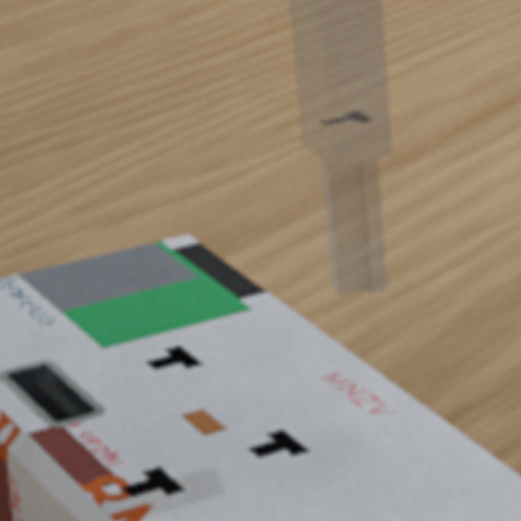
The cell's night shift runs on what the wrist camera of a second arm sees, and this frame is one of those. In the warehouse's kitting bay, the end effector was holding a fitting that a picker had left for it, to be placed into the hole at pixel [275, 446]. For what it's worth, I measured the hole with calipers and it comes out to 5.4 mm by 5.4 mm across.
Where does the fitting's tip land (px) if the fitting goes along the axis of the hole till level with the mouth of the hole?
[352, 425]

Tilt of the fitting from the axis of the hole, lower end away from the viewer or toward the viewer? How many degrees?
toward, 7°

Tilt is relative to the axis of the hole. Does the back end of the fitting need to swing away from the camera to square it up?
No

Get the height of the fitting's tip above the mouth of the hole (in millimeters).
16 mm

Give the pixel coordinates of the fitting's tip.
[357, 288]

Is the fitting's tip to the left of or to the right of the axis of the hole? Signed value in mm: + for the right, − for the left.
8

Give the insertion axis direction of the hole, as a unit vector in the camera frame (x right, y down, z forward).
[-0.04, 0.80, 0.60]

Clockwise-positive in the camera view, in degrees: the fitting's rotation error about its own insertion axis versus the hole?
13°

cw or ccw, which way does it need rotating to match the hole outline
ccw

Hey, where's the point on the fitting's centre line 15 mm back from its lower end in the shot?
[345, 140]

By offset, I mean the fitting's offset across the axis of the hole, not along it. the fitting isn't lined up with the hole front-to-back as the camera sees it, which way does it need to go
forward, toward the camera

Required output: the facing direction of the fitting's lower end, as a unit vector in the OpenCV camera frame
[0.07, 0.86, 0.51]

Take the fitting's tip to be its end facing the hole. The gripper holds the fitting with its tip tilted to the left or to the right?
The tip is tilted to the right.

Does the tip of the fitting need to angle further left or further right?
Further left

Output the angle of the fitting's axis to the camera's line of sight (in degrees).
71°

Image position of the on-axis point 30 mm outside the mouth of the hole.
[277, 171]
